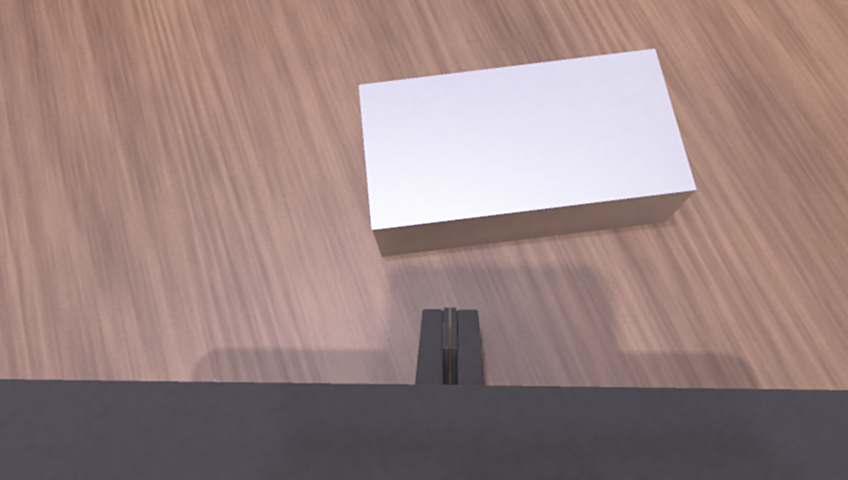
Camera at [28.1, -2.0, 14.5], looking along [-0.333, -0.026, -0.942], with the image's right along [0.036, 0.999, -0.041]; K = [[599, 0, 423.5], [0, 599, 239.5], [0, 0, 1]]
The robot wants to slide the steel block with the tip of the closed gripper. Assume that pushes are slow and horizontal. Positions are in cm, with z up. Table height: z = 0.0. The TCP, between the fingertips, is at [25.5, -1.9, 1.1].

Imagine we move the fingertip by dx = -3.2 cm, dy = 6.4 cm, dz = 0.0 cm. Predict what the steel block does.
It slides, and turns counterclockwise by about 10° (seen from above).

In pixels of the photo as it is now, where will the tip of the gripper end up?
[711, 184]

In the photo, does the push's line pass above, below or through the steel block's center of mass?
Below it

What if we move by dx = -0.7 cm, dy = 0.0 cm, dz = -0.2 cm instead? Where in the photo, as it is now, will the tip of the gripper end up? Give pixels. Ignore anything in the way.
[450, 304]

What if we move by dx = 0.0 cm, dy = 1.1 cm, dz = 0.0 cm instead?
[498, 328]
